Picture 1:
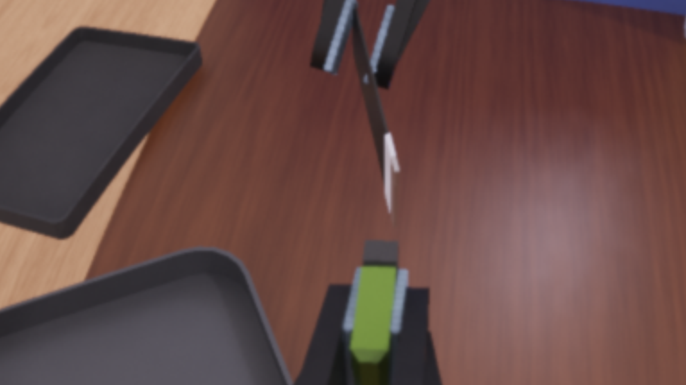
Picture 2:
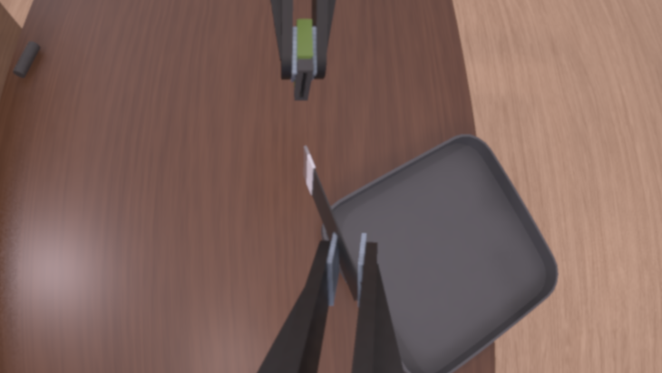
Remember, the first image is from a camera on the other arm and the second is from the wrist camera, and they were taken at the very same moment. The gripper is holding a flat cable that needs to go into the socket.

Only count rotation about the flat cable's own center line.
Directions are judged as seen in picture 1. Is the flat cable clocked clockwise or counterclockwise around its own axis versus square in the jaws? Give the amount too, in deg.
counterclockwise, 10°

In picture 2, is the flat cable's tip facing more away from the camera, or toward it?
away
